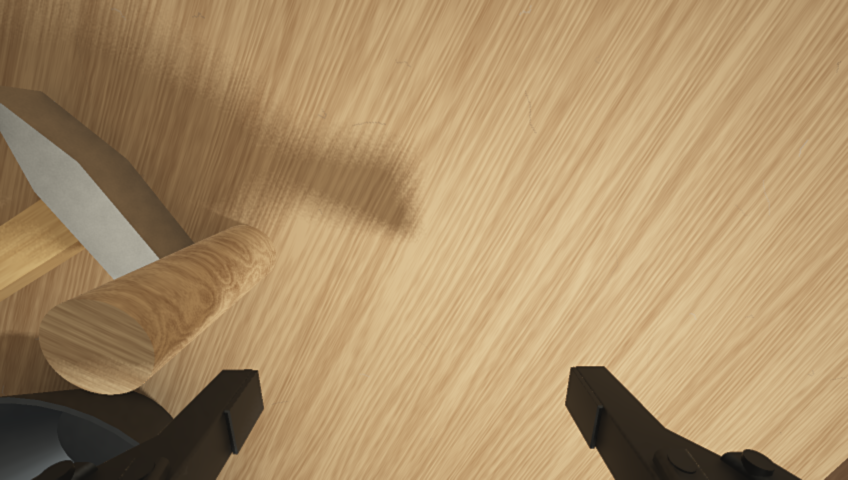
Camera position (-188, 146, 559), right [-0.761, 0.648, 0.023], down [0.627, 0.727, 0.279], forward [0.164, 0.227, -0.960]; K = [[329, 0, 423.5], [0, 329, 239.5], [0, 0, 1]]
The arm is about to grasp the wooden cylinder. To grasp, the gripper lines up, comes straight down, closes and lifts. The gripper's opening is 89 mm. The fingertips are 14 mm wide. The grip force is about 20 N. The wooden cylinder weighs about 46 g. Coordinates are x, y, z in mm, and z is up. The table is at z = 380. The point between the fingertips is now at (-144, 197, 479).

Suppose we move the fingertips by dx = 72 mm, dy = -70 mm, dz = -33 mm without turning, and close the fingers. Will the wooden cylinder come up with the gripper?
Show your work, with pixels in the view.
Open fingertips: (28, 313) and (269, 312)
Their height above the table: 66 mm
Way in: clear.
The fingers overlap it by 25 mm from their tips.
Width at the pads: 33 mm
Once gripped, the pads press on it head-on.
Weight: about 46 g
Center of mass: (194, 286), 2 mm horizontally from the middle of where it's gripped
The pads can hold that.
Answer: Yes
